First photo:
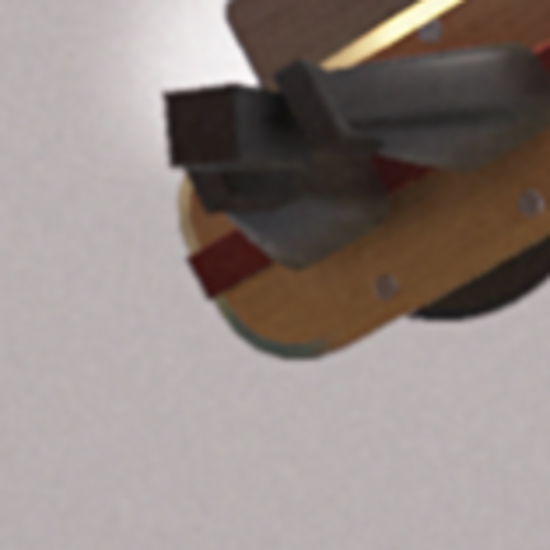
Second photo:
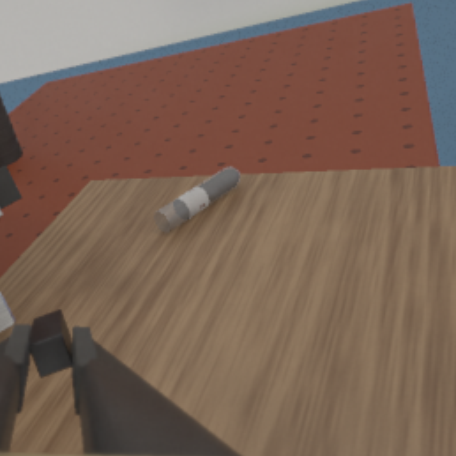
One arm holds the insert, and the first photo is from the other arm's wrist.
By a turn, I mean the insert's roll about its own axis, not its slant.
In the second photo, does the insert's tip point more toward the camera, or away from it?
away
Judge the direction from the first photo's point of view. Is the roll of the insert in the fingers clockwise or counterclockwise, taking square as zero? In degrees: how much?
clockwise, 23°
